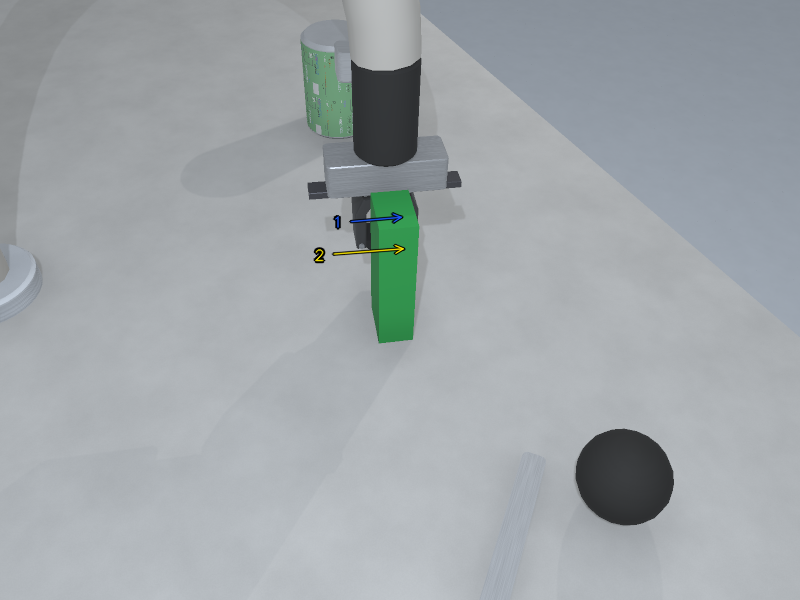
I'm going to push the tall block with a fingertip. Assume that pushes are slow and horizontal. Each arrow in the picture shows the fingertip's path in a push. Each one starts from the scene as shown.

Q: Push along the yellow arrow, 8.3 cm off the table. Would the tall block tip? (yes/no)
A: yes

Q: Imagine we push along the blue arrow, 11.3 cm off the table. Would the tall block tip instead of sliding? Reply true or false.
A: true
